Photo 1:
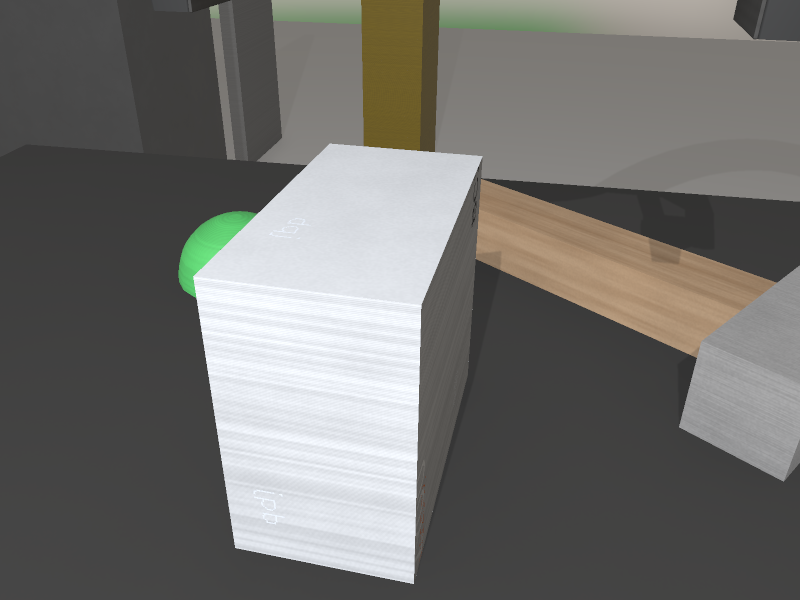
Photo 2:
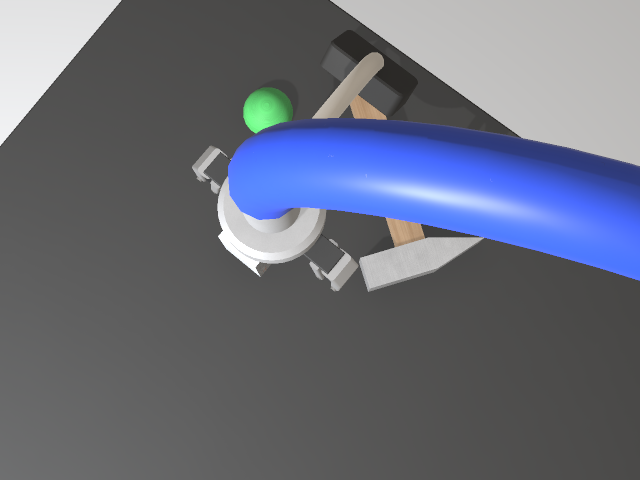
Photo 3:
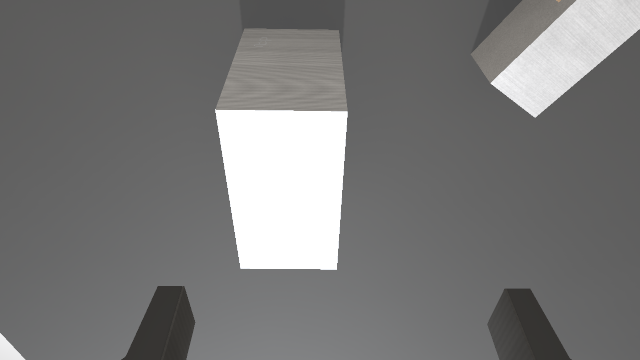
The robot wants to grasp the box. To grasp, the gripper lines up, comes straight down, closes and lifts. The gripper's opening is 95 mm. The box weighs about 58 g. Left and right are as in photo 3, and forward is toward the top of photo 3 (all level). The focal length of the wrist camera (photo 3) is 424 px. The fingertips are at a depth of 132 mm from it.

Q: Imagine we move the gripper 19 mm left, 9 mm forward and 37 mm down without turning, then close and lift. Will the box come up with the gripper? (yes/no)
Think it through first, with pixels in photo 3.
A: Open fingertips: (157, 203) and (418, 206)
Their height above the table: 74 mm
Way in: clear.
Between the pads: nothing. They close 4 mm short of it.
Answer: no
